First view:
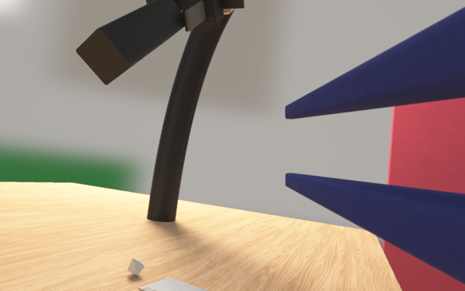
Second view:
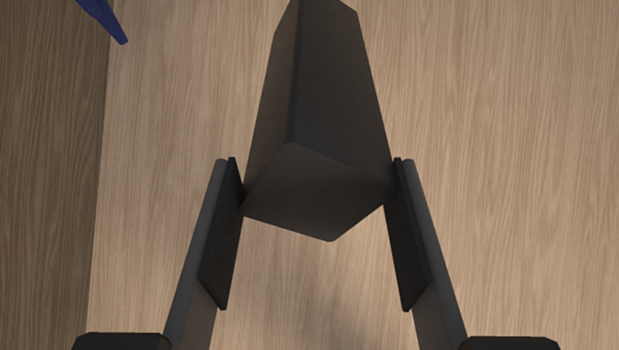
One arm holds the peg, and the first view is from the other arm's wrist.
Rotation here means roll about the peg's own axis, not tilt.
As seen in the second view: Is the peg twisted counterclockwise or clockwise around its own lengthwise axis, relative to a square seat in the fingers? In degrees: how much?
clockwise, 30.9 degrees
